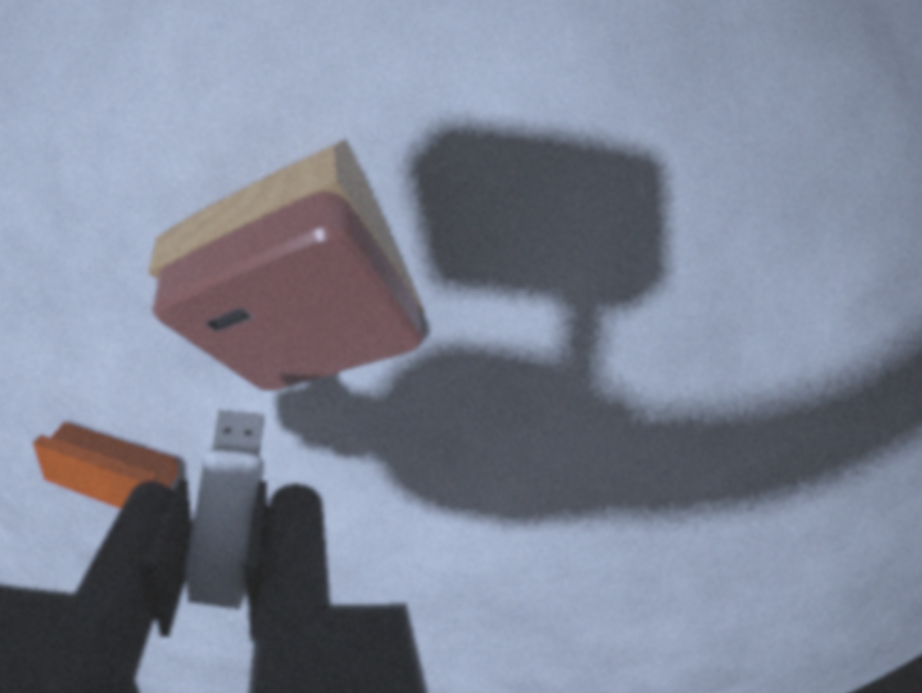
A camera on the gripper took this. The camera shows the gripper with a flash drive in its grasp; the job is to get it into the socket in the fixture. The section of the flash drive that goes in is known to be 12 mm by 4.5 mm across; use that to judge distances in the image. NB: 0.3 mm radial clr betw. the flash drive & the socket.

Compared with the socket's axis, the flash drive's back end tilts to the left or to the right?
Left
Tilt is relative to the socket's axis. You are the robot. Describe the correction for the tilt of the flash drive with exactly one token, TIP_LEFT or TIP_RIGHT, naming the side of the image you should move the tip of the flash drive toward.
TIP_LEFT
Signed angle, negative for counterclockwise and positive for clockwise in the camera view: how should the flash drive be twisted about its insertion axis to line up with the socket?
-32°
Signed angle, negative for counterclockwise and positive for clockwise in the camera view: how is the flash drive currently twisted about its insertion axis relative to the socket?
32°
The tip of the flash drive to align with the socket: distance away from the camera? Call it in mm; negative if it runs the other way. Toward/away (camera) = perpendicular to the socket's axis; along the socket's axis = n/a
-5.8
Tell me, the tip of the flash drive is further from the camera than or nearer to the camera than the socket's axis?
Further
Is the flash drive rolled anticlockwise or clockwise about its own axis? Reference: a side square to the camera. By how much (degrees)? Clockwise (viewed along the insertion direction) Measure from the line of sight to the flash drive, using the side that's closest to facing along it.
Anticlockwise, 9 deg
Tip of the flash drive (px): (241, 414)
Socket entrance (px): (228, 320)
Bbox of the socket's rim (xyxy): [204, 307, 252, 331]
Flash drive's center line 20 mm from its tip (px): (230, 488)
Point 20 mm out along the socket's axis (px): (222, 384)
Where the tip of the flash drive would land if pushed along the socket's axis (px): (246, 333)
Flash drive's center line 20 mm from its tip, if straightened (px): (238, 488)
